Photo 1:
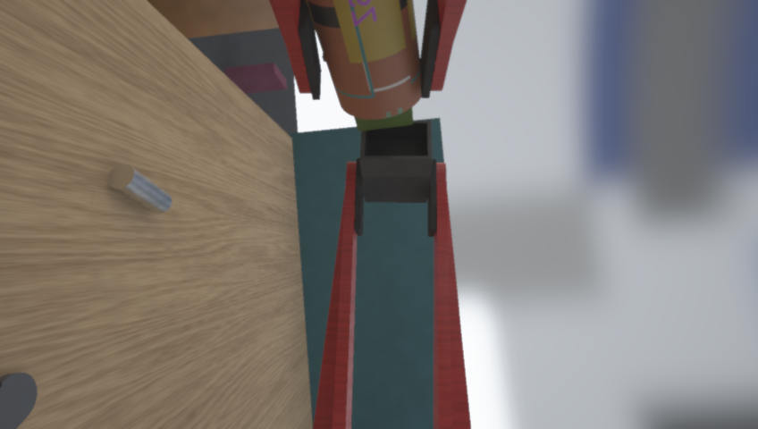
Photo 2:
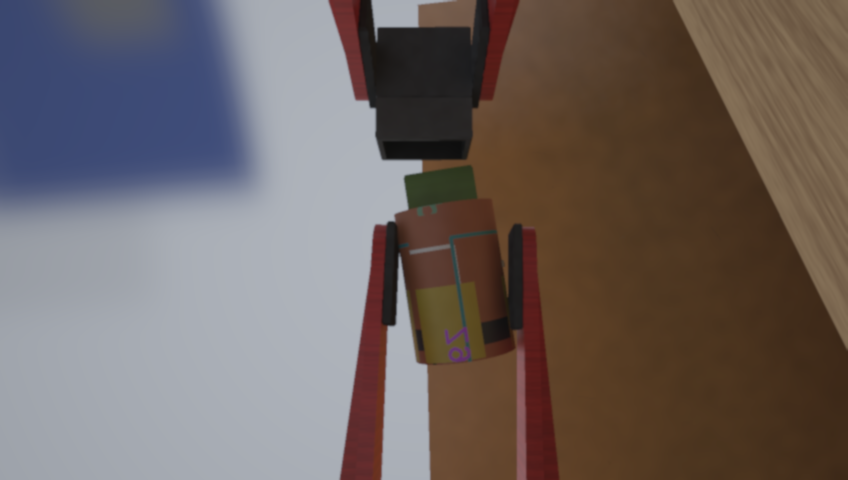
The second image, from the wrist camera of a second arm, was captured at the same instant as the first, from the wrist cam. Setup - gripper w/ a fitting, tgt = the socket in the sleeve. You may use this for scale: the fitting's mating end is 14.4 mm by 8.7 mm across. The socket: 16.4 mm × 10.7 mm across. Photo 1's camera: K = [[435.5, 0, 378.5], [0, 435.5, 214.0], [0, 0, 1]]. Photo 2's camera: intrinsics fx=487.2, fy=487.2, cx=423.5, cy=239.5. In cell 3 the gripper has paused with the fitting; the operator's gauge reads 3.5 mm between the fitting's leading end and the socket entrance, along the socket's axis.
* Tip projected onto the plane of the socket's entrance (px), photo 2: (437, 157)
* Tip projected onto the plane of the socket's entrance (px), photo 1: (385, 124)

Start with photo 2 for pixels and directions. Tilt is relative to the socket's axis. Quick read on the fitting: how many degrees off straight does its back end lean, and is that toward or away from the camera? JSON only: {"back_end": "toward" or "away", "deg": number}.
{"back_end": "away", "deg": 7}

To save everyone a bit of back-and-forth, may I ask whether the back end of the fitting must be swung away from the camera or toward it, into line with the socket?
Toward
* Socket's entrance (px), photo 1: (396, 139)

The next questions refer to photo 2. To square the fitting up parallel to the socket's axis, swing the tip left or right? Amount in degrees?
Right, 8°

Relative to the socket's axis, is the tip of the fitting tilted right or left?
Left

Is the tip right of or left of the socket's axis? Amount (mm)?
Right, 2.8 mm
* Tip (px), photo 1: (385, 116)
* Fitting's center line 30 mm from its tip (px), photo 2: (459, 312)
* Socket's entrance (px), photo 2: (424, 150)
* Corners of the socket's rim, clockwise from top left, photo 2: (382, 140), (466, 140), (462, 158), (386, 159)
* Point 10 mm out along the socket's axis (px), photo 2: (424, 197)
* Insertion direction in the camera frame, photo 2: [0.00, -0.99, 0.17]
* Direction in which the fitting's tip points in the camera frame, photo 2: [-0.15, -0.99, 0.04]
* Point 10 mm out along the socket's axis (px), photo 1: (396, 114)
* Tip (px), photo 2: (437, 173)
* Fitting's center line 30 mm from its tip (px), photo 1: (362, 10)

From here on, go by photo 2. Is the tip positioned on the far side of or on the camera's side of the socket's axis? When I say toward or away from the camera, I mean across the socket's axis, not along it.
Far side

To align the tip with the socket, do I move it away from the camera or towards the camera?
Towards
